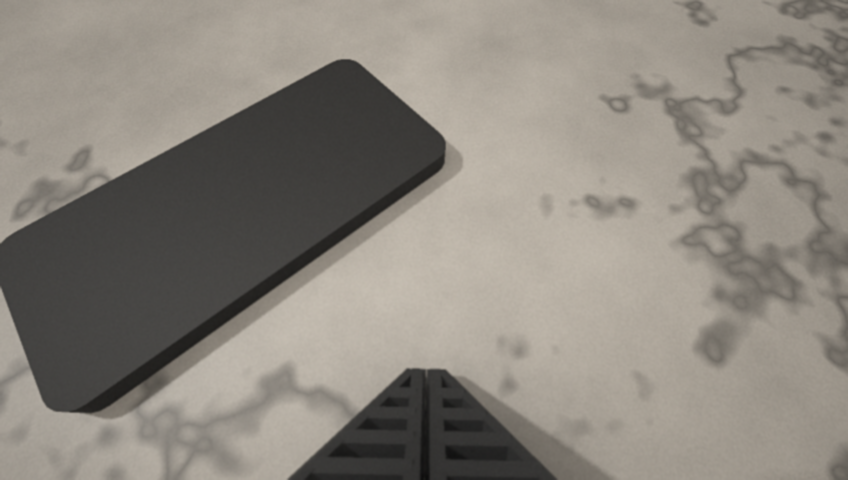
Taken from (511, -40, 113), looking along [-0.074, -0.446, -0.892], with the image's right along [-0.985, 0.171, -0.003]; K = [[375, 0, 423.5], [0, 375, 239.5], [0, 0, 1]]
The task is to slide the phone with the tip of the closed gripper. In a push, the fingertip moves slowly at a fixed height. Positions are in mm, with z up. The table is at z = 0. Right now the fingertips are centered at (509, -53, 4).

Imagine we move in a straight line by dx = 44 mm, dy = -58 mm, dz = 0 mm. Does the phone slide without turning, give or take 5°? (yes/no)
yes
